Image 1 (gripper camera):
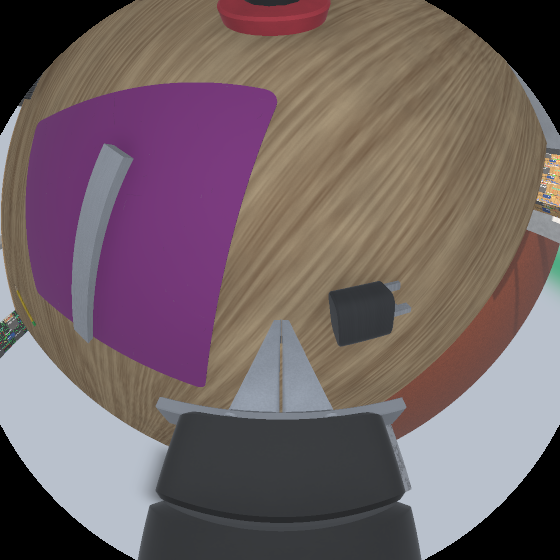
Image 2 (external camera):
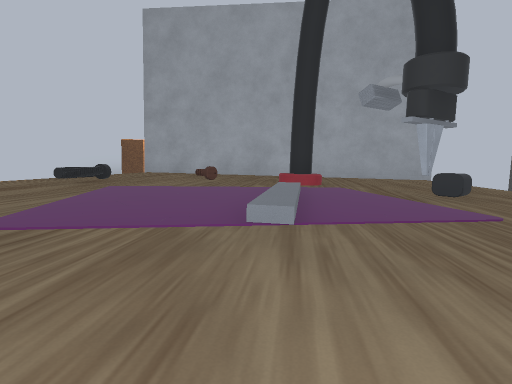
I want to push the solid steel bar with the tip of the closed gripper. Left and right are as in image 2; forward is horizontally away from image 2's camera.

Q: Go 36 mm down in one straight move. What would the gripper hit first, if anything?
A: The table
